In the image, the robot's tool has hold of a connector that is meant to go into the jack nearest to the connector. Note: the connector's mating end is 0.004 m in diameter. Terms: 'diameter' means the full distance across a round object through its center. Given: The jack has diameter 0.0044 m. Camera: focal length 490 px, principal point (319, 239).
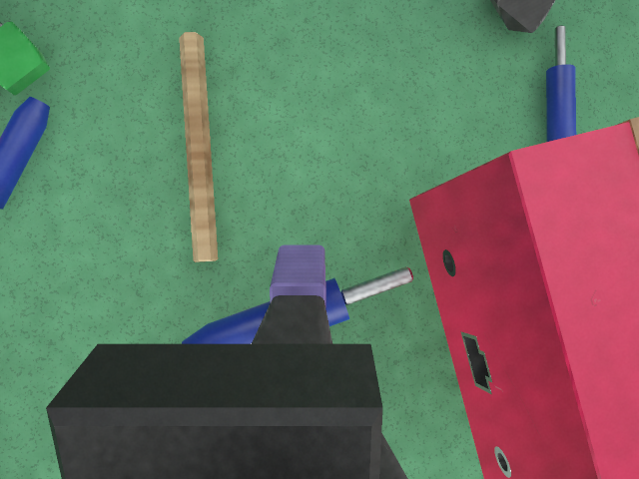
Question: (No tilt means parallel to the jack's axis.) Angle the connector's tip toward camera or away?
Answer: away
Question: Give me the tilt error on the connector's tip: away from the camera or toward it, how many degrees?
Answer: Toward the camera, 6°
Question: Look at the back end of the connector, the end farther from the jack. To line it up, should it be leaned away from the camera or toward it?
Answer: Toward it
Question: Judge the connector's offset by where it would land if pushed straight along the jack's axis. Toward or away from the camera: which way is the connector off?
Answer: Away from the camera
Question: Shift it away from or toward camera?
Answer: Toward
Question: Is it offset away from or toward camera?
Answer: Away
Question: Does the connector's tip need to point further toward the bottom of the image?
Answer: Yes
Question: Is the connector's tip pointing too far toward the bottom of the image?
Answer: No
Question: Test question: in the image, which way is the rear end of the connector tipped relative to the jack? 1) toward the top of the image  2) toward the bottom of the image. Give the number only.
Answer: 2
